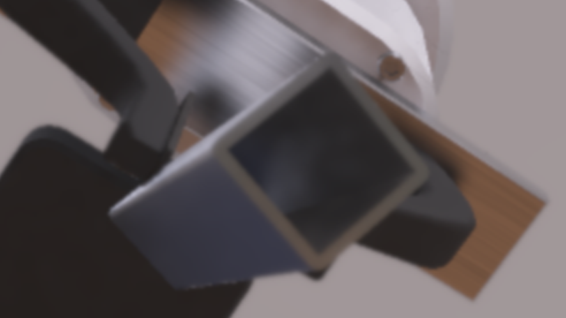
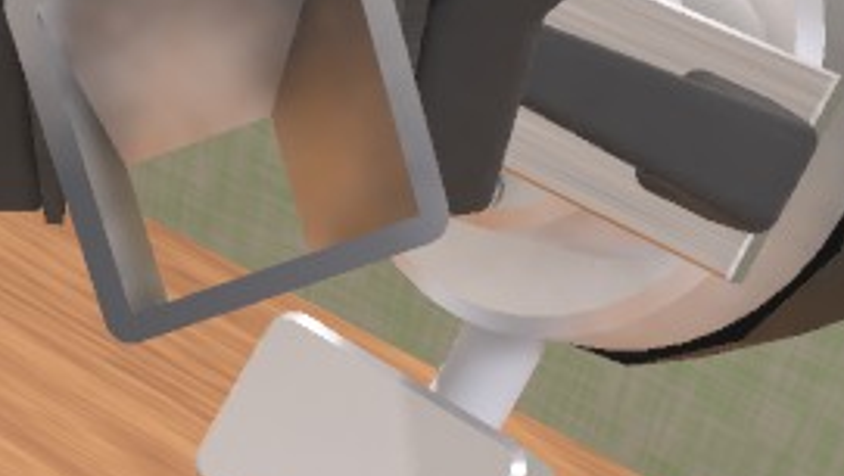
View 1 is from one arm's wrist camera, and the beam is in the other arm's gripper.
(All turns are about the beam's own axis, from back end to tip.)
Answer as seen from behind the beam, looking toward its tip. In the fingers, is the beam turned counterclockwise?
Yes
